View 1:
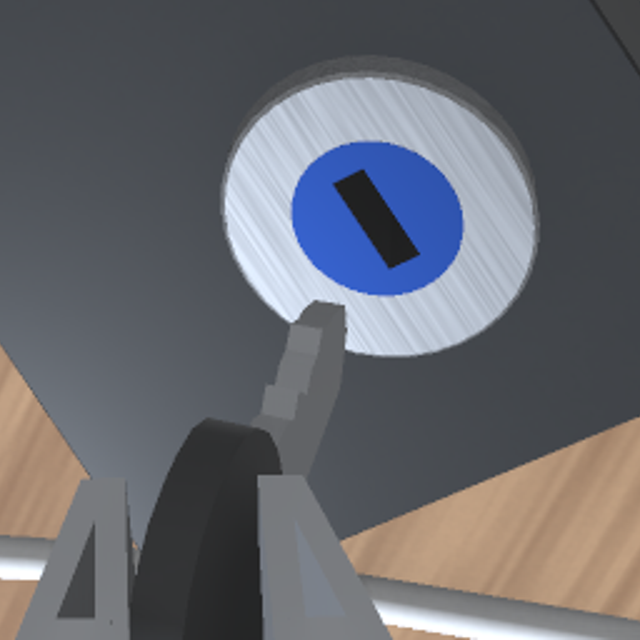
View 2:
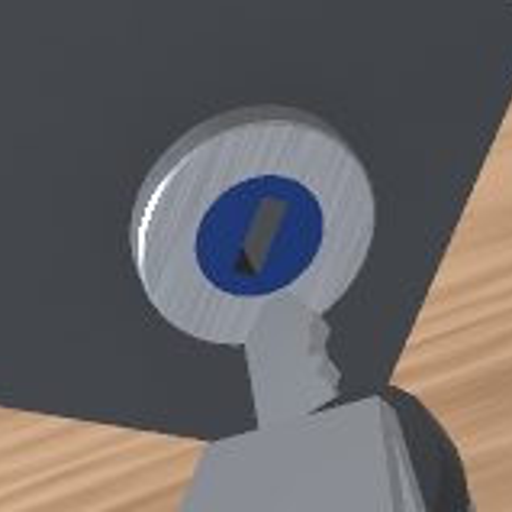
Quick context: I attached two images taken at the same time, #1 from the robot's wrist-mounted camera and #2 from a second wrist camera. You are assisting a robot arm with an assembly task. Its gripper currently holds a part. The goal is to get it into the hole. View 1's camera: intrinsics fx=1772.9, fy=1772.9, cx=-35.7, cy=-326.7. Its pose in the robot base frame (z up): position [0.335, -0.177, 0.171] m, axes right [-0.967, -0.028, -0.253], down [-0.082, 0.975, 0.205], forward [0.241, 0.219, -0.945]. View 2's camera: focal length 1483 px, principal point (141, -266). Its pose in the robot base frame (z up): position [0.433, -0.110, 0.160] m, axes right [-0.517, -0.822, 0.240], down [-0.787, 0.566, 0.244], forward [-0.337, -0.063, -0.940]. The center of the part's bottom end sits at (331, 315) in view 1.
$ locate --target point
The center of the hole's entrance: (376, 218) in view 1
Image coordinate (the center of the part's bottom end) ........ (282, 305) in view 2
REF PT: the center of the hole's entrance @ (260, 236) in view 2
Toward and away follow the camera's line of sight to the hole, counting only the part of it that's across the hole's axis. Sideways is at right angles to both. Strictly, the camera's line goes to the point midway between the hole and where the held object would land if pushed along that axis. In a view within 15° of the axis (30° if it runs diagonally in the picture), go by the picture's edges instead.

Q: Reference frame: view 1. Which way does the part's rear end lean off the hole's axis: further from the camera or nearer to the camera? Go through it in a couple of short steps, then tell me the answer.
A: If it were straight, the part would be seen about 32° from end-on
It's seen about 41° from end-on
Its rear end leans 41 - 32 = 9° further from the camera, so its leading end points nearer to the camera
Answer: Further

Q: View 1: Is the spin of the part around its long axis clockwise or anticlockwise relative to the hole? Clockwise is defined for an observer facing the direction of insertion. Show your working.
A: Across its leading end, its midline runs from (316, 313) to (346, 318)
Matched to the hole, that would run from (318, 319) to (343, 311)
So it's rolled about 30° clockwise
Answer: Clockwise

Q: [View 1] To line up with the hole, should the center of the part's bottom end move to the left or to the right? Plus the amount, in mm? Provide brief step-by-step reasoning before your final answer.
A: Leading end at (331, 315), hole at (376, 218)
Gap along the axis ≈ 13.9 mm
Pushed straight in, it lands at (340, 225)
Its miss has a component of 35.1 px to the left
Scale that way ≈ 12.3 px/mm
Offset = 35.1 / 12.3 = 2.9 mm
Answer: 2.9 mm right

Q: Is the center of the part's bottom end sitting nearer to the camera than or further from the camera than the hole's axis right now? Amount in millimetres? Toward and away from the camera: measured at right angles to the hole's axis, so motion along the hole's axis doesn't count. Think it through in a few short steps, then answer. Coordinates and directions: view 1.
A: View 1: leading end at (331, 315), hole at (376, 218)
View 2: leading end at (282, 305), hole at (260, 236)
Let g be the gap along the axis, d the offset away from view 1's camera, and s the offset to the right in view 1
s ≈ -2.9 mm
In view 1 it looks 7.6 mm out along the axis: 0.48 g + 0.88 d + 0.02 s = 7.6
In view 2 it looks 6.3 mm out along the axis: 0.61 g + 0.07 d + 0.79 s = 6.3
Solving: g = 14.0 mm, d = 1.1 mm
Answer: 1.1 mm further

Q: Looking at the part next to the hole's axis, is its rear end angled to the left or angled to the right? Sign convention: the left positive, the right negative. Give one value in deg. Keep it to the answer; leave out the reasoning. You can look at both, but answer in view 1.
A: +10

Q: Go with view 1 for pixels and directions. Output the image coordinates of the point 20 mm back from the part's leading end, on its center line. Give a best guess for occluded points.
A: (257, 502)

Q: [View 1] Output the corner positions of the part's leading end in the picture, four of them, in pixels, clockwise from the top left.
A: (314, 299), (345, 305), (347, 331), (317, 326)

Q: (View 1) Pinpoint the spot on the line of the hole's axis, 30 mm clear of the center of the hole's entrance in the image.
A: (361, 438)

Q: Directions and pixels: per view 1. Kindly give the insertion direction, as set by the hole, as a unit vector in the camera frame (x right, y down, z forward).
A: [0.25, -0.20, 0.95]

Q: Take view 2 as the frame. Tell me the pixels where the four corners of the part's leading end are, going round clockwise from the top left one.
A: (264, 304), (284, 289), (299, 306), (279, 322)

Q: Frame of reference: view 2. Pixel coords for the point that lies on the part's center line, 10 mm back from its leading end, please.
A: (295, 369)

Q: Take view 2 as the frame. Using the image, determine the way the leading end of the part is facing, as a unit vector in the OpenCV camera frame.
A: [-0.03, -0.18, 0.98]

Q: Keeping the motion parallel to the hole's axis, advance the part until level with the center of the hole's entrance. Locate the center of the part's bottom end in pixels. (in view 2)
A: (237, 224)

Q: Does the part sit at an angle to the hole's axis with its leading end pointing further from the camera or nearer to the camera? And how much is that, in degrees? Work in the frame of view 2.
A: 9° further

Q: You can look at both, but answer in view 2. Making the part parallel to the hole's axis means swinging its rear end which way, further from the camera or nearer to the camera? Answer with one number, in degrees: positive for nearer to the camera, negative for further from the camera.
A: -9

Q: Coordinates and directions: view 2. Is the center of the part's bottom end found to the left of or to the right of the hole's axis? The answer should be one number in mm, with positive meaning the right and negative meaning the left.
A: -1.4

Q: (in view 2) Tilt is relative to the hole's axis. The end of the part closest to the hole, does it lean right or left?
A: It leans right.

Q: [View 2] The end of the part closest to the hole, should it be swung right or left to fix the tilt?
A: It should be swung left.

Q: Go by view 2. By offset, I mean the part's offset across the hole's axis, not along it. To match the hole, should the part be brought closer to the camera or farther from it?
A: Farther

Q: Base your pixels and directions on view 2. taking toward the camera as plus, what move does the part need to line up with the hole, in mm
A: -2.7 mm
